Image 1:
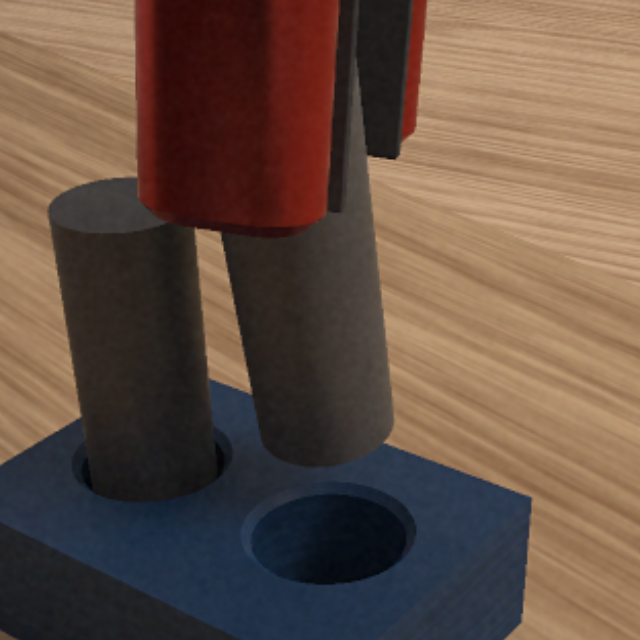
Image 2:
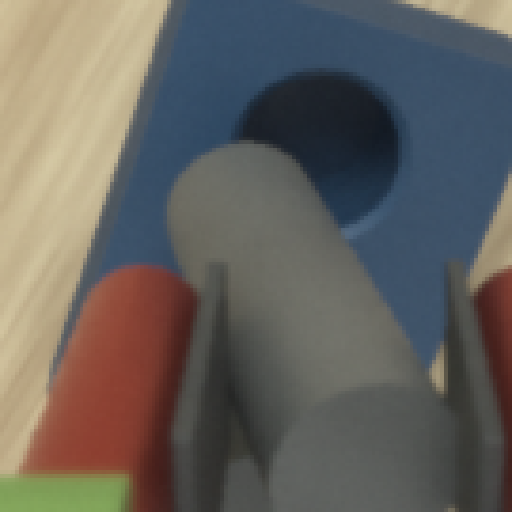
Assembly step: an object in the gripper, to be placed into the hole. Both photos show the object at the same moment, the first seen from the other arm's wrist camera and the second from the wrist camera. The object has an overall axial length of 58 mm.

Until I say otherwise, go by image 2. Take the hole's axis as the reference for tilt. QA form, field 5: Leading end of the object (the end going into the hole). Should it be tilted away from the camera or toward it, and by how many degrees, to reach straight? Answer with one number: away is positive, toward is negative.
5°
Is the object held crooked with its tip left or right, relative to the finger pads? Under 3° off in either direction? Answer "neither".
Left
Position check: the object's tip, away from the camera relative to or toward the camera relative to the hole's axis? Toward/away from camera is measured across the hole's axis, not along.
Away
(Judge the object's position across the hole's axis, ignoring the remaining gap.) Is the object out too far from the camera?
Yes
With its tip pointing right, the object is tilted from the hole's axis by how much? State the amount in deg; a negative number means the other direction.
-6
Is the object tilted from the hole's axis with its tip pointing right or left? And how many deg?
6° left
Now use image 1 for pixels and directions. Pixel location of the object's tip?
(326, 424)
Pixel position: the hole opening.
(328, 530)
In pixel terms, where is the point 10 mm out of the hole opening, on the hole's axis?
(326, 466)
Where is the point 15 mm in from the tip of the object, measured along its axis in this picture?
(312, 328)
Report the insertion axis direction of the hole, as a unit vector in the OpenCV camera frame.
[0.03, 0.79, 0.62]
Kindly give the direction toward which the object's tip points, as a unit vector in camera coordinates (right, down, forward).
[0.13, 0.71, 0.69]
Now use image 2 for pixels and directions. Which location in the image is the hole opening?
(319, 158)
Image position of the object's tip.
(240, 213)
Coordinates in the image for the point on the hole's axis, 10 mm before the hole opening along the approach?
(329, 185)
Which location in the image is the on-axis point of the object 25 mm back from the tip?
(287, 307)
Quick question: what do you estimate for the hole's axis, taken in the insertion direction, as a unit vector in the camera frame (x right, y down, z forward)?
[-0.04, -0.36, 0.93]
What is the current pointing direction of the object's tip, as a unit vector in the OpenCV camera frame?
[-0.17, -0.41, 0.90]
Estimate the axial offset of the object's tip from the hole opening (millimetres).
10
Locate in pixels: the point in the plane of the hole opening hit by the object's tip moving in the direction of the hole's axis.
(235, 187)
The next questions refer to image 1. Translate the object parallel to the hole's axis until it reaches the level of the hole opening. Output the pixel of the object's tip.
(328, 483)
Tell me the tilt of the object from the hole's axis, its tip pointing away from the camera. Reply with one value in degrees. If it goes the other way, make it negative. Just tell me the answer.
6
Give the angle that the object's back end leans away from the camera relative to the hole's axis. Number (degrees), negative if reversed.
-6
